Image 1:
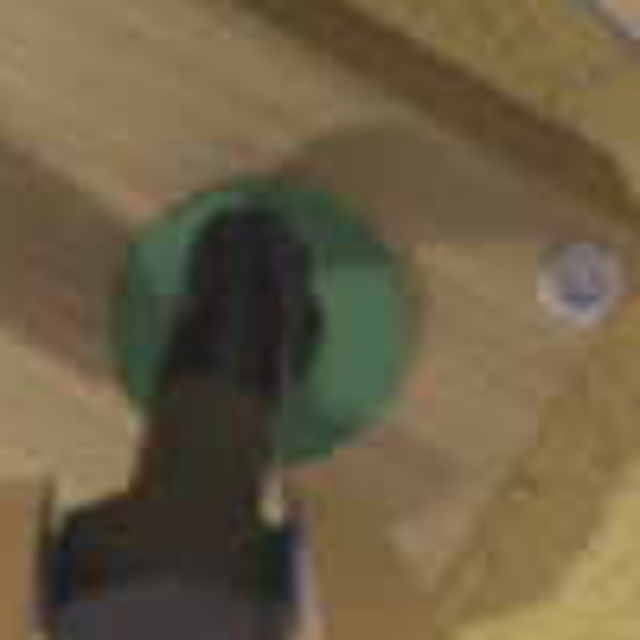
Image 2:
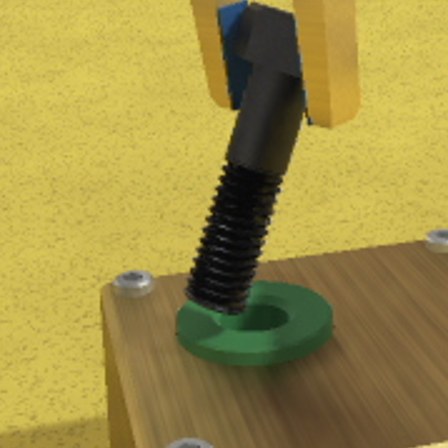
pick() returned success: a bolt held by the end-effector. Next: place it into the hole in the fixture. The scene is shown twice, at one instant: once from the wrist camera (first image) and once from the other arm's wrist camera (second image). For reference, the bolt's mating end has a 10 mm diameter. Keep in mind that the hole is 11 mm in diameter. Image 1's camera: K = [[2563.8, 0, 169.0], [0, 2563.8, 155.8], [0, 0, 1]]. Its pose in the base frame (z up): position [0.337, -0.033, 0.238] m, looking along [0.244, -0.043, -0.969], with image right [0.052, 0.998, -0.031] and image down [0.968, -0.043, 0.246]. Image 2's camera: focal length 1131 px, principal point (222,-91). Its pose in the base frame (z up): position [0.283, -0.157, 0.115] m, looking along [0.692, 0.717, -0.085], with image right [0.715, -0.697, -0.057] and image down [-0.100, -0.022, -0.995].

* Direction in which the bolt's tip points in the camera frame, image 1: [0.16, -0.56, 0.81]
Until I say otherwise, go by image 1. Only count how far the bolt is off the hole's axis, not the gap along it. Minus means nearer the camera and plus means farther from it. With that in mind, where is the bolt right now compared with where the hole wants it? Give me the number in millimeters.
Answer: -8.4 mm
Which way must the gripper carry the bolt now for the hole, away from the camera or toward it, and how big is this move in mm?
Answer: Away from the camera, 8.4 mm.
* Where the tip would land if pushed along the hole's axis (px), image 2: (215,332)
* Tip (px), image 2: (213,302)
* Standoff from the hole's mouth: 4.7 mm
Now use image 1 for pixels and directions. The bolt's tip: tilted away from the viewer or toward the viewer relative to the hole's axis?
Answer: Toward
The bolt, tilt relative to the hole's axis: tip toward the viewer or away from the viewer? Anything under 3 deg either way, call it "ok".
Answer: Toward
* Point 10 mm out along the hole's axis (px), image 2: (250,250)
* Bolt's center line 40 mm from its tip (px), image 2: (291,47)
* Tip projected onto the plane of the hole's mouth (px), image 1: (252,234)
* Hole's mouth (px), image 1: (258,333)
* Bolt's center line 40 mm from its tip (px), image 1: (170,606)
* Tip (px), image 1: (252,250)
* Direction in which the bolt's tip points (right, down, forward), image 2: [-0.30, 0.95, -0.05]
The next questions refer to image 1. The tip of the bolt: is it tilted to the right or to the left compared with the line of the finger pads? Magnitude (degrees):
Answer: Right, 9 deg
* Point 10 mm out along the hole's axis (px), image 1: (258,373)
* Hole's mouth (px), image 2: (253,312)
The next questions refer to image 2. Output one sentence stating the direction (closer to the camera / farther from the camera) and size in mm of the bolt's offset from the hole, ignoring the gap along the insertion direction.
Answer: The bolt is 5.9 mm closer to the camera.
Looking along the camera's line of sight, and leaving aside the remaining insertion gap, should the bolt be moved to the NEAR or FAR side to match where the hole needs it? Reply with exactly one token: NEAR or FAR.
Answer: FAR
